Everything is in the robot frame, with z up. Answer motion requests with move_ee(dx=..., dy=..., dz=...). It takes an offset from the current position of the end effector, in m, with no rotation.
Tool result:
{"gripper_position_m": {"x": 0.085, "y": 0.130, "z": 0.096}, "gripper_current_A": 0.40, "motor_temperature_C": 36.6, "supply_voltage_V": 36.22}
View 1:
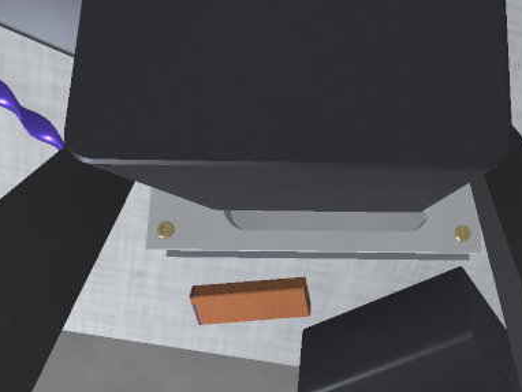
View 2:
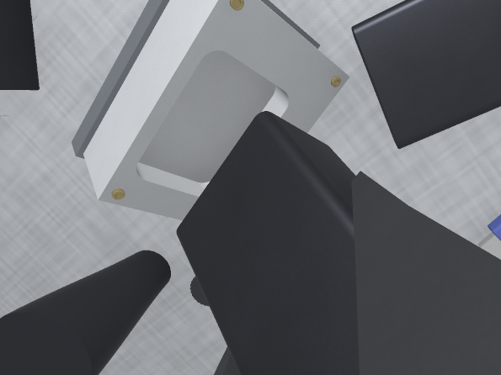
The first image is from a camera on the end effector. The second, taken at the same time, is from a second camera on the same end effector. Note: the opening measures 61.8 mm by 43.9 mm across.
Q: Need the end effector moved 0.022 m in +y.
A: move_ee(dx=0.000, dy=0.022, dz=0.000)
